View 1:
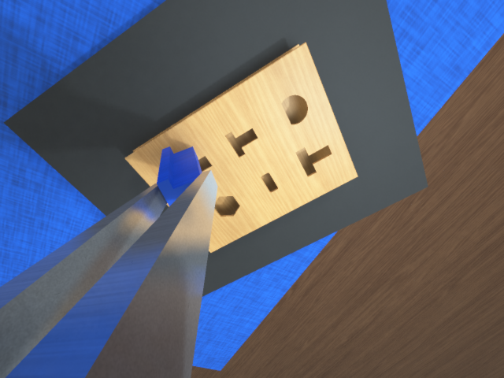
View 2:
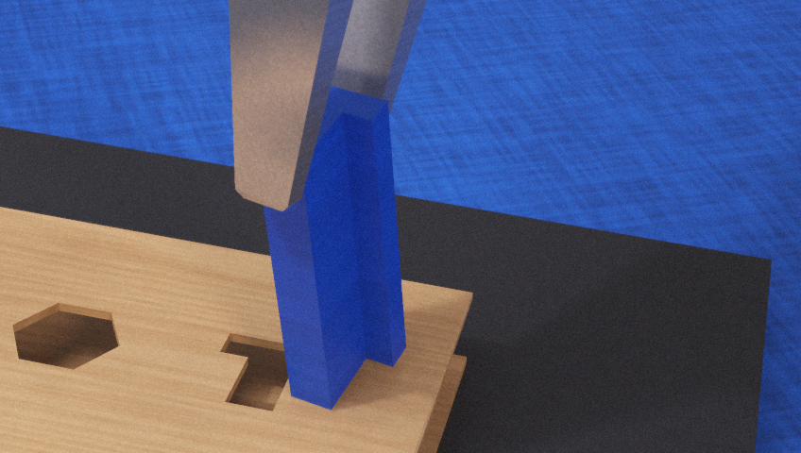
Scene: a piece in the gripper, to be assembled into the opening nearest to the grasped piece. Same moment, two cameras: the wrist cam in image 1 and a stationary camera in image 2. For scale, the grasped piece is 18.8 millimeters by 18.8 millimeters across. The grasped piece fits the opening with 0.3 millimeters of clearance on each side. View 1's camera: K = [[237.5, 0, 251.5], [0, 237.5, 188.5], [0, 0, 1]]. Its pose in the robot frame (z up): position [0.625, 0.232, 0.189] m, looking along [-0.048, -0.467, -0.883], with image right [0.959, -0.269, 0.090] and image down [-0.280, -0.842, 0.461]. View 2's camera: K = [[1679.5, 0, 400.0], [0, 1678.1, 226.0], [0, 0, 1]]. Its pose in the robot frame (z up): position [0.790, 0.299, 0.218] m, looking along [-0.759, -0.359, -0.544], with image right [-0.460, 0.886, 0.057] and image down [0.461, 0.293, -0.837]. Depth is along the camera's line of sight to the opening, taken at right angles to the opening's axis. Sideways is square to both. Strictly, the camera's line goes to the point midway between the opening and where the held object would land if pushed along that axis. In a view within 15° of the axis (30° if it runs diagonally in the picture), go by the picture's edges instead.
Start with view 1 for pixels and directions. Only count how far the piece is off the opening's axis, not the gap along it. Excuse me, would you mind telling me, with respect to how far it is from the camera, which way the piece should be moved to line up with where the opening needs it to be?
Farther from the camera
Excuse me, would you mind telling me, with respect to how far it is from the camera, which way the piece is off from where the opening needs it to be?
Too near the camera
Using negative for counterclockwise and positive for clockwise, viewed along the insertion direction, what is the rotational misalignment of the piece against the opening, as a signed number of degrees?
+13°
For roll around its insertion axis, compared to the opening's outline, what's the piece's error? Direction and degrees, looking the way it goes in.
Clockwise 13°
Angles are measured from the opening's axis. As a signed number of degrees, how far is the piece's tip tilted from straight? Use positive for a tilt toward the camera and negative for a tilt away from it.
-7°
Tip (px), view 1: (182, 156)
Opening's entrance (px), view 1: (197, 167)
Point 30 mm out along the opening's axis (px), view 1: (191, 187)
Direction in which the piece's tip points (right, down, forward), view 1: [-0.28, -0.42, 0.86]
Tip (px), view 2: (336, 367)
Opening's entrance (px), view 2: (265, 373)
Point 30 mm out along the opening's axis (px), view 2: (267, 234)
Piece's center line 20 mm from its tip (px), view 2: (326, 287)
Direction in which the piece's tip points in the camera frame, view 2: [0.05, 0.74, 0.67]
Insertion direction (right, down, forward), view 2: [-0.06, 0.84, 0.54]
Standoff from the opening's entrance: 2.1 mm
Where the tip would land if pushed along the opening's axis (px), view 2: (335, 376)
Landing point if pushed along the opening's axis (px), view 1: (182, 155)
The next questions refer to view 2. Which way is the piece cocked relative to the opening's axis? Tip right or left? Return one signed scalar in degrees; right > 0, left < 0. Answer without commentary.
7
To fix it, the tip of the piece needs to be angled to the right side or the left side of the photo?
It needs to be angled to the left side.
